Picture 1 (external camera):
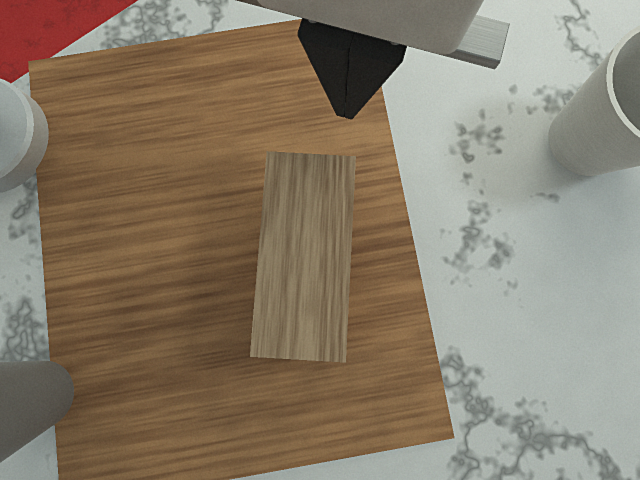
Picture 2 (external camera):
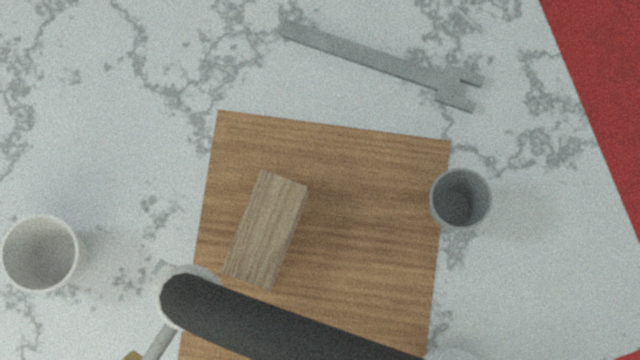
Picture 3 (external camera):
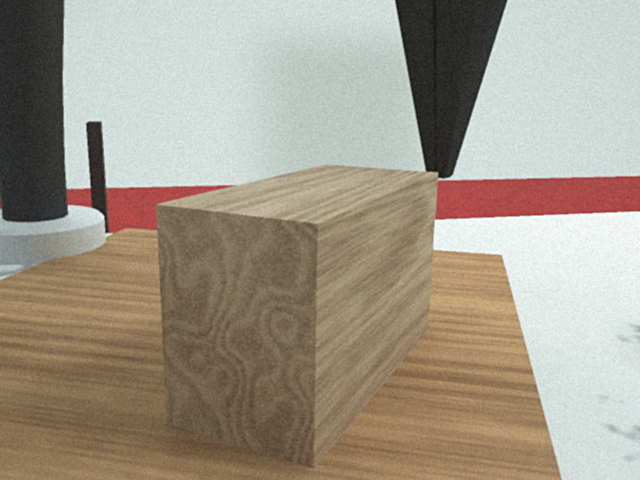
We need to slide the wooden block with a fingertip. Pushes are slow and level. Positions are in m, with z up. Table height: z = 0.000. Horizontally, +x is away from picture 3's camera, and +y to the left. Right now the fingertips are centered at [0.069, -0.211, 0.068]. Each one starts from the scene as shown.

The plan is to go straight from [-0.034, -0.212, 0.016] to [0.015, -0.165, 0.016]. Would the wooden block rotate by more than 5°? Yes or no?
Yes

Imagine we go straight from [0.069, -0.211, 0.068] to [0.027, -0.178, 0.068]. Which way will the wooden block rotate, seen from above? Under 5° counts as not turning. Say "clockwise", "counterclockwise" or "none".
none

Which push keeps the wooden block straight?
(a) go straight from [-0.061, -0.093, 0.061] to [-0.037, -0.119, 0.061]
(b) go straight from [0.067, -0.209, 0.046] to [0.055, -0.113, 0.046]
(a)

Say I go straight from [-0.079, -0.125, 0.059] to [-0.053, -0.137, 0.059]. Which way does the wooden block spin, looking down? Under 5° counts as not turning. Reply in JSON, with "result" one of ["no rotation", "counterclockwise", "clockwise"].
{"result": "no rotation"}

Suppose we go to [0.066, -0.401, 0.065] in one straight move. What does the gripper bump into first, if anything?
Nothing

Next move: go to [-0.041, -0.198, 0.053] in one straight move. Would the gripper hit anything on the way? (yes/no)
yes
